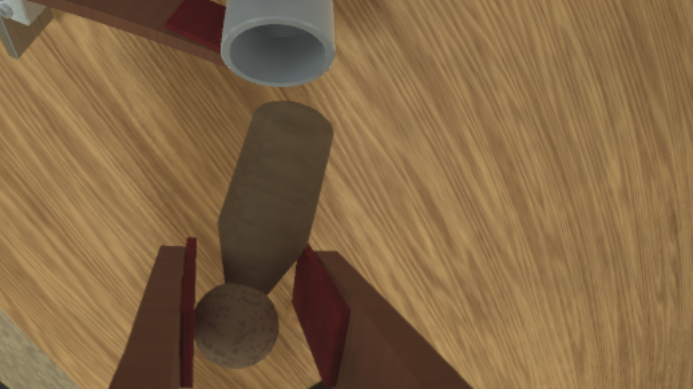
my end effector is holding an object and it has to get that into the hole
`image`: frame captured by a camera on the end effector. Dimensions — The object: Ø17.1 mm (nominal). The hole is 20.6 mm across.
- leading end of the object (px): [293, 124]
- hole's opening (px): [277, 56]
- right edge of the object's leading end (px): [331, 133]
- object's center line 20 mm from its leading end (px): [268, 212]
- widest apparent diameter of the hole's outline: 97 px
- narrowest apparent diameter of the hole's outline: 59 px
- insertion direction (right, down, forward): [0.08, -0.95, 0.32]
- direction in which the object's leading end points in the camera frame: [0.28, -0.90, 0.33]
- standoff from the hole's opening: 14.0 mm
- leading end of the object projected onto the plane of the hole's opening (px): [295, 69]
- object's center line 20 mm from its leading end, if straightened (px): [289, 216]
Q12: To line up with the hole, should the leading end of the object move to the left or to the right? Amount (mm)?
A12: 3.9 mm left
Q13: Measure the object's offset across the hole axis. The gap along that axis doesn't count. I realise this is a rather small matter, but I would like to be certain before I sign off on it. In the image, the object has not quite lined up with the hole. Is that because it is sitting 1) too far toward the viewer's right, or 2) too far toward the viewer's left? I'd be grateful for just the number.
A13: 1
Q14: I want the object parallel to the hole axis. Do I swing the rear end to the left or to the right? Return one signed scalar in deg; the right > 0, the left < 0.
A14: 11.6
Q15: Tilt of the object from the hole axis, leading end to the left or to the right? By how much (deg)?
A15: 11.6° right
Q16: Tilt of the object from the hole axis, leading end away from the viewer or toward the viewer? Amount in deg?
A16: 2.3° away
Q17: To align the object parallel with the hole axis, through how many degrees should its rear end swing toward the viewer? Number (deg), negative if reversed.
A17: -2.3
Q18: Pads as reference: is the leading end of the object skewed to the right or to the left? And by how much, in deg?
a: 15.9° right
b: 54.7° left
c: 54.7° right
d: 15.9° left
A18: a
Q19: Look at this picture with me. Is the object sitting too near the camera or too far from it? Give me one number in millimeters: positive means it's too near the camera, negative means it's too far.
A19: -4.7 mm
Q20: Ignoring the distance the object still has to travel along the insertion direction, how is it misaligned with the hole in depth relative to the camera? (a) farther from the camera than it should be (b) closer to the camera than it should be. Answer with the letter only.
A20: a
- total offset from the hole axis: 6.1 mm
